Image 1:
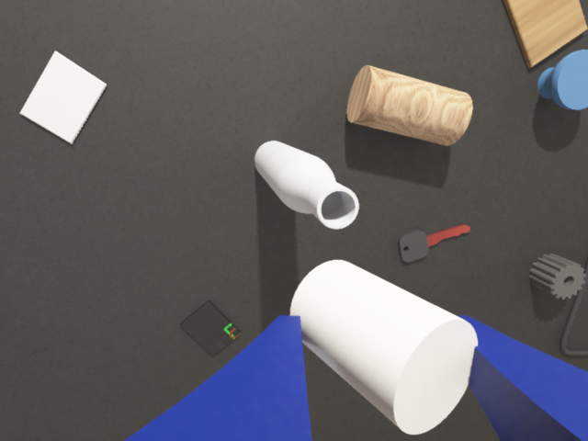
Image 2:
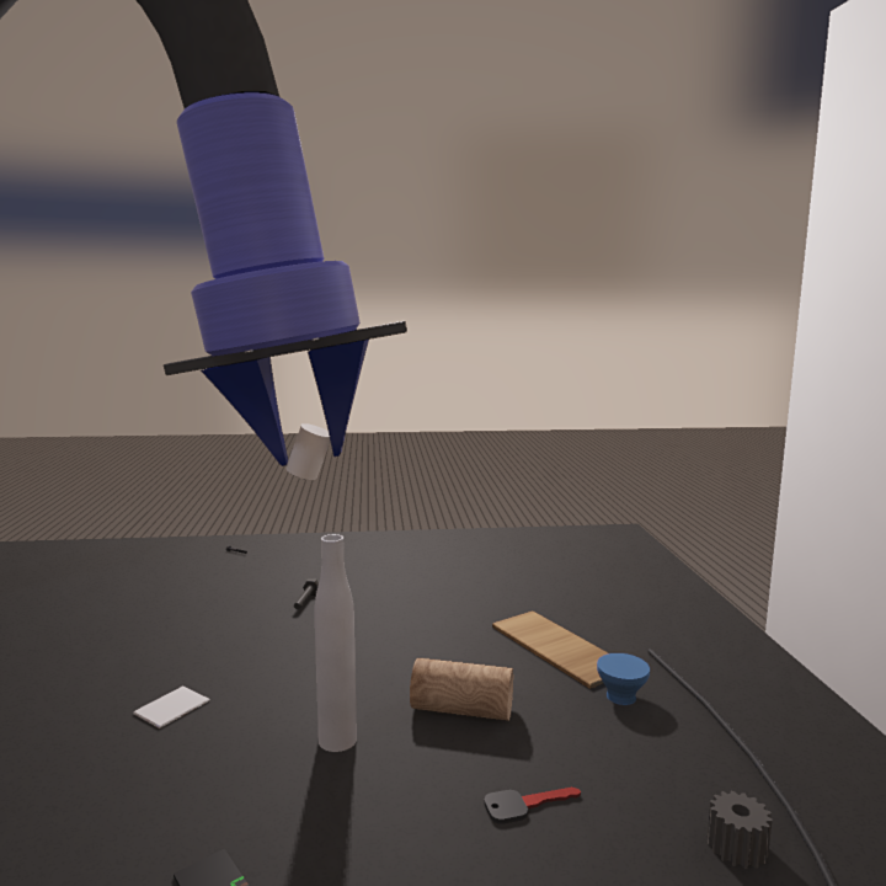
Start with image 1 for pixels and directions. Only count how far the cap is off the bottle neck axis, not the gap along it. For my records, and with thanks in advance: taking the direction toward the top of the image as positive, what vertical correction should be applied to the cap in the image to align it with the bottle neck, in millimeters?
+8.8 mm

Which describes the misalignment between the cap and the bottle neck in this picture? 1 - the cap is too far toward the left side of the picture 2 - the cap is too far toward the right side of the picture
1

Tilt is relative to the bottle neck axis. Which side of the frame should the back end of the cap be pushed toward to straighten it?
Left

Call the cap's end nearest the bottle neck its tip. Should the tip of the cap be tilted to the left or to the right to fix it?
The tip should be tilted to the right.
